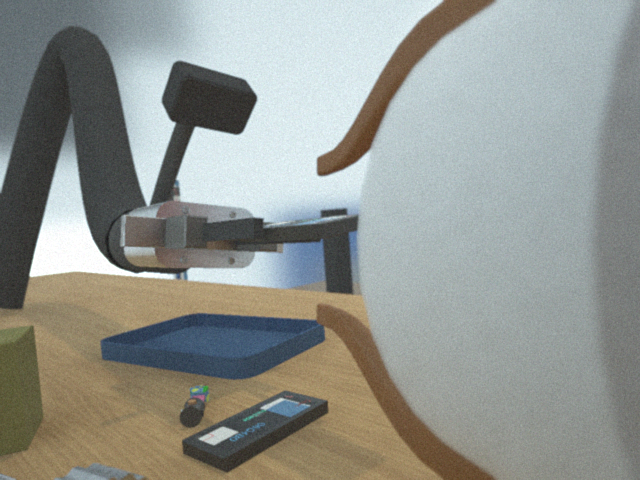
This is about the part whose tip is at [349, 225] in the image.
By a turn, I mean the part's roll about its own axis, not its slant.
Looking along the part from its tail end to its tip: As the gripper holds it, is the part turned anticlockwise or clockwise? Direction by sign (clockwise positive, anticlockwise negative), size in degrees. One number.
13
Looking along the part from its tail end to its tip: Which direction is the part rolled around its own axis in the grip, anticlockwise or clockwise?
Clockwise
